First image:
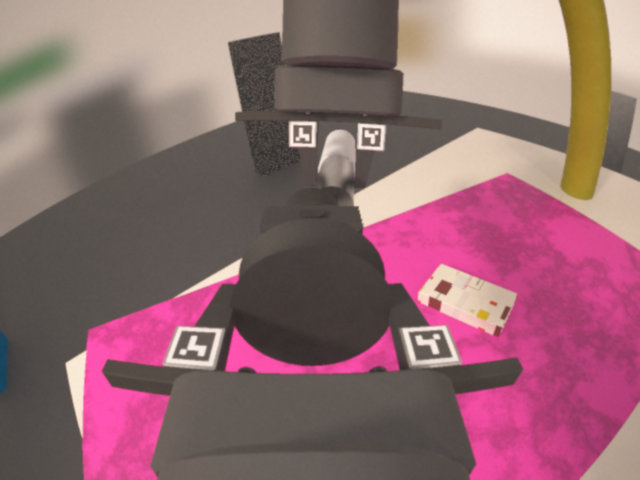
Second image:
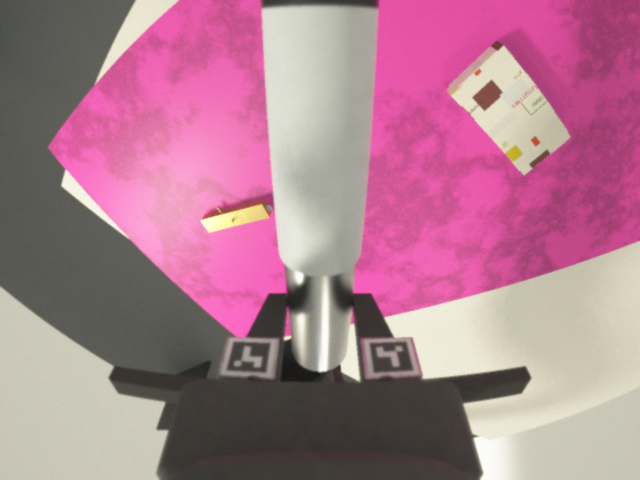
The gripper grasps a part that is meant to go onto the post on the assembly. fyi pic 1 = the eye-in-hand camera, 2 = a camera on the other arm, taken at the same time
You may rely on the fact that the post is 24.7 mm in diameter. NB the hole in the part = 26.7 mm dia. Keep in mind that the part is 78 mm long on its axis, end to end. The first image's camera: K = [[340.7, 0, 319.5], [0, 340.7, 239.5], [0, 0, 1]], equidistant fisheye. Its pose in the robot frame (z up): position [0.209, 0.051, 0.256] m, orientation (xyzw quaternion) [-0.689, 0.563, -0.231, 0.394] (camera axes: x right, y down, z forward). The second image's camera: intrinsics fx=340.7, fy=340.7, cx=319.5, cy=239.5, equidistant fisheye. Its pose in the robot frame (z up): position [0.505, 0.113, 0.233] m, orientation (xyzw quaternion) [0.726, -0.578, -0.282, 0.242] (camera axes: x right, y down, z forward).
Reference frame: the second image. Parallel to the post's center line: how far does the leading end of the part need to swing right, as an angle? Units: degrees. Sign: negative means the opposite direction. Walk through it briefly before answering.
Leading end at (297, 362)
10 mm back along its center line: (301, 372)
If it were straight, that would be at (298, 372)
The difference has a component of 2.2 px right
At about 2.01 px/mm, that's 2.2 / 2.01 = 1.1 mm
Its tail end leans asin(1.1 / 10) = 6° that way, so its leading end points left
So: 6
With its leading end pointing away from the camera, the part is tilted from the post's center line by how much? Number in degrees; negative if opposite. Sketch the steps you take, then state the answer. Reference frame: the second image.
Leading end at (297, 362)
10 mm back along its center line: (301, 372)
If it were straight, that would be at (298, 372)
The difference has a component of 0.2 px closer to the camera
At about 1.71 px/mm, that's 0.2 / 1.71 = 0.1 mm
Its tail end leans asin(0.1 / 10) = 1° that way, so its leading end points farther from the camera
So: 1
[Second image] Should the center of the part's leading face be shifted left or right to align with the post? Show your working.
Leading end at (297, 362), post at (320, 347)
Gap along the axis ≈ 12.0 mm
Pushed straight on, it lands at (296, 348)
Its miss has a component of 23.4 px left
Scale that way ≈ 2.23 px/mm
Offset = 23.4 / 2.23 = 10.5 mm
So: Right
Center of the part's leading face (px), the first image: (311, 213)
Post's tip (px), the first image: (332, 206)
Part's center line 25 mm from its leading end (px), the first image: (311, 238)
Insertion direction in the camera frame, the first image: [0.09, -0.53, 0.85]
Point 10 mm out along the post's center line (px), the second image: (320, 359)
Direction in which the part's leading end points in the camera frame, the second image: [-0.11, -0.78, -0.61]
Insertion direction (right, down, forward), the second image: [0.00, -0.78, -0.62]
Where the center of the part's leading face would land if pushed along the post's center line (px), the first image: (314, 204)
